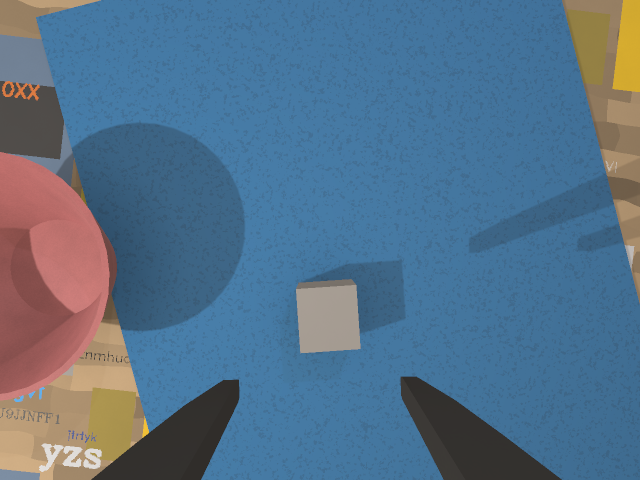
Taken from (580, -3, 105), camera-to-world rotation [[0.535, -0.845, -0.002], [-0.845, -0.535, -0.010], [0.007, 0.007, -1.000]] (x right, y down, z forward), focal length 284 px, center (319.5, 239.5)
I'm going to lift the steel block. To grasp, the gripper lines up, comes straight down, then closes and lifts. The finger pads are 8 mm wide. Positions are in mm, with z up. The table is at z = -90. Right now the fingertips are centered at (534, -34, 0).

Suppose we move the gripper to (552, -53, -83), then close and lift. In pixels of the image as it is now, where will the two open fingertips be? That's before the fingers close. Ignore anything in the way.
(312, 313) and (403, 312)

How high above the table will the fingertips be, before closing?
7 mm

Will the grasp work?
No
